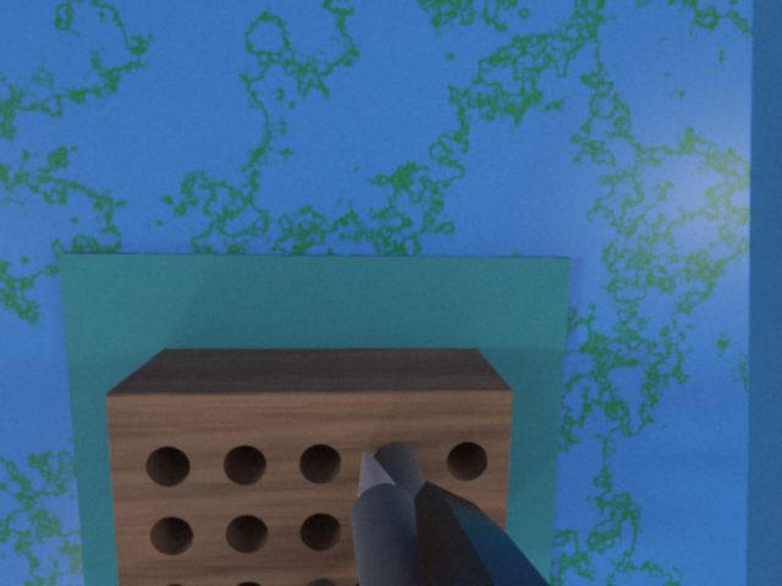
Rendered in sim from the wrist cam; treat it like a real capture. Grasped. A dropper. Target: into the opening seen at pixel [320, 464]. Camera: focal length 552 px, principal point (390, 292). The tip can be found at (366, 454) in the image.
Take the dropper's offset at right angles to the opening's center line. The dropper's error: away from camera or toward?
Toward the camera.

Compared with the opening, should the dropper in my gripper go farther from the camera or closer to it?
It should go farther from the camera.

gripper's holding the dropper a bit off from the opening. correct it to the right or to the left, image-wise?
to the left

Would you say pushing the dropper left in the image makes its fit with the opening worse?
No

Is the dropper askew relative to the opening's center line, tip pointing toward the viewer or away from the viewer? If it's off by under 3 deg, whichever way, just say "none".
Away

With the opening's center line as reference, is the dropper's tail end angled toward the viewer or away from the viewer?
Toward

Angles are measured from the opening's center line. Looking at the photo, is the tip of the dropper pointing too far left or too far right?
It's pointing too far left.

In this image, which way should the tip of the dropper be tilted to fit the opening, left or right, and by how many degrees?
Right, 3 degrees
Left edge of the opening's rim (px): (299, 463)
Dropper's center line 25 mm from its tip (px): (375, 484)
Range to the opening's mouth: 15.8 cm
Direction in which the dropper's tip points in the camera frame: [-0.12, 0.02, 0.99]
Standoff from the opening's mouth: 2.6 mm
